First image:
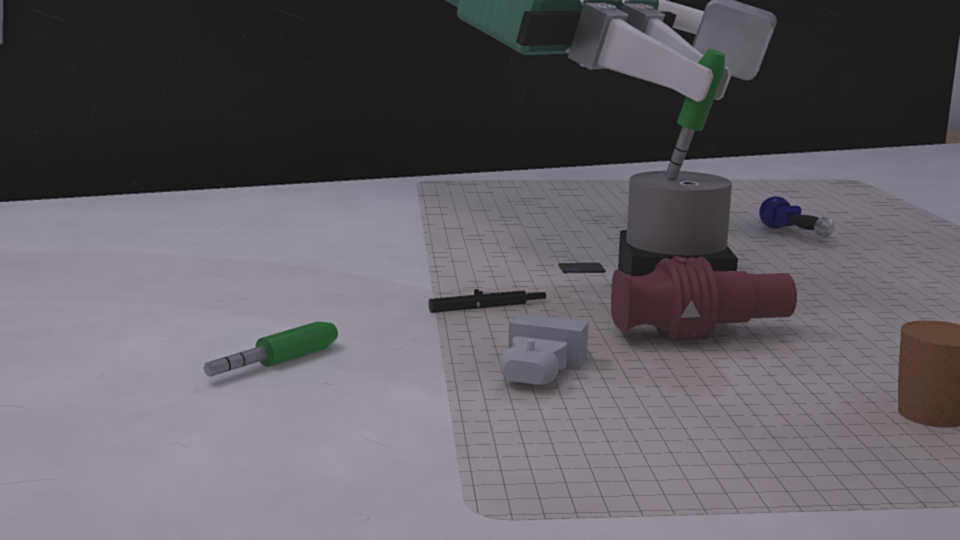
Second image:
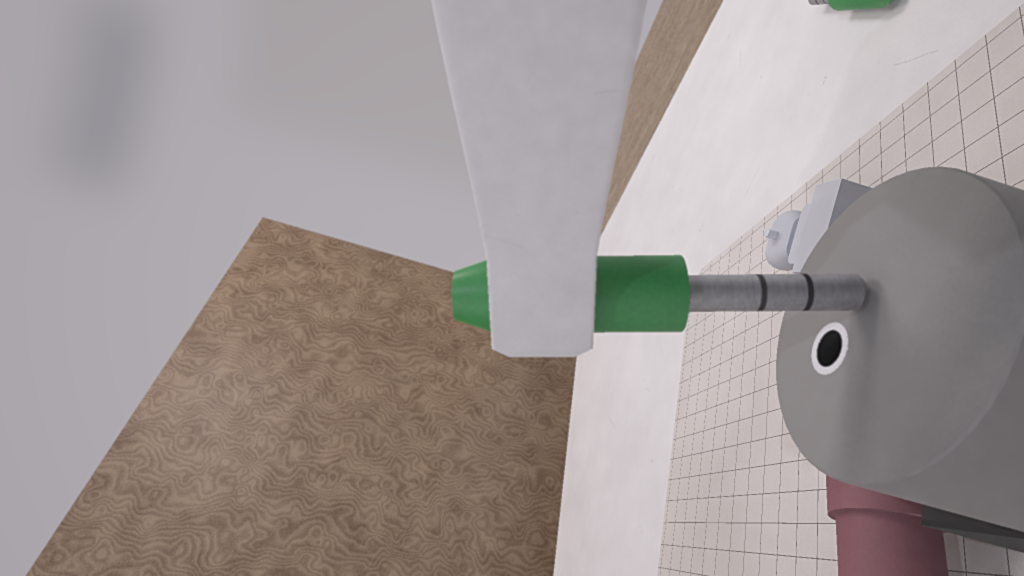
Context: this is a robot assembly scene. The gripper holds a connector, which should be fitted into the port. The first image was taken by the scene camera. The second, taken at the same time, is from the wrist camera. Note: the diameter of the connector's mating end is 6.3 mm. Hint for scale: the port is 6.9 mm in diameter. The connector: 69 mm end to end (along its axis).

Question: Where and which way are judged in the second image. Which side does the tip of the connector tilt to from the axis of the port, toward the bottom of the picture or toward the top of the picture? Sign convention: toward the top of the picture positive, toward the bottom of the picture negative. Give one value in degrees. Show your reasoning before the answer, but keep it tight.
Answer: Tip at [860, 291]
50 mm back along its center line: [562, 294]
If it were straight, that would be at [578, 206]
The difference has a component of 89.2 px toward the bottom of the picture
At about 6.0 px/mm, that's 89.2 / 6.0 = 14.9 mm
Its back end leans asin(14.9 / 50) = 17° that way, so its tip points toward the top of the picture
Answer: +17

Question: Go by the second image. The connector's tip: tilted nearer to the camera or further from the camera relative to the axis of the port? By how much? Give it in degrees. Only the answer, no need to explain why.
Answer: nearer, 6°

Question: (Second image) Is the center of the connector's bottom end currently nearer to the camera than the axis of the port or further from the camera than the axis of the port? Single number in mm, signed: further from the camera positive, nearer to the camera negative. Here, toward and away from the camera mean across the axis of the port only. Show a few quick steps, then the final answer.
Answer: The second image: tip at [860, 291], port at [829, 348]
The first image: tip at [670, 178], port at [689, 183]
Let g be the gap along the axis, d the offset away from the second image's camera, and s the offset downward in the second image
s ≈ -10.8 mm
In the second image it looks -1.8 mm out along the axis: 0.84 g + 0.55 d + 0.03 s = -1.8
In the first image it looks 2.0 mm out along the axis: 0.98 g - 0.18 d - 0.04 s = 2.0
Solving: g = 0.9 mm, d = -4.0 mm
Answer: -4.0
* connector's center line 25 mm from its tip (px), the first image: [686, 134]
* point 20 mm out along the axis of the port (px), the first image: [691, 144]
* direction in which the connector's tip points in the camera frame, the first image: [-0.24, 0.85, 0.46]
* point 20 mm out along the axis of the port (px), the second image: [724, 317]
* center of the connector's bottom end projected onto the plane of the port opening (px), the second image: [864, 293]
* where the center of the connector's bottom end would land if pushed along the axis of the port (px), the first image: [670, 180]
